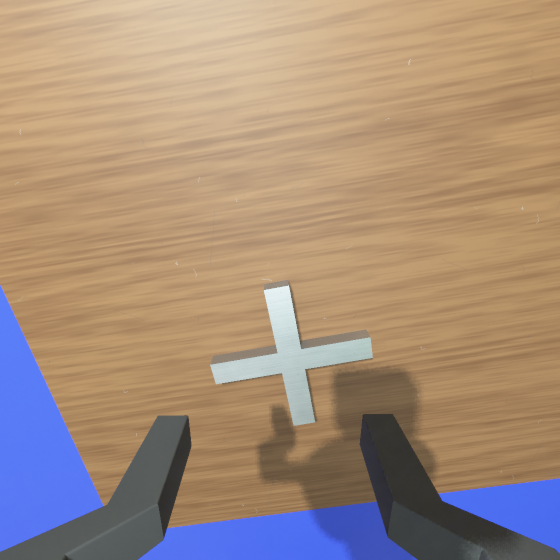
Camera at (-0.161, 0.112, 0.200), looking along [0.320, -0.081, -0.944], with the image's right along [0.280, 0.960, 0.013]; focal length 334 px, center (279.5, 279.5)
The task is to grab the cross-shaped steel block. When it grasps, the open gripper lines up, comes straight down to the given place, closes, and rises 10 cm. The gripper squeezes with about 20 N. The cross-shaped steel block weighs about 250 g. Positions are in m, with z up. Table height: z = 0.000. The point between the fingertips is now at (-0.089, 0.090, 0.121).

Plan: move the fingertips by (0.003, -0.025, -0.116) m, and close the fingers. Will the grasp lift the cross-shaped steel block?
No.
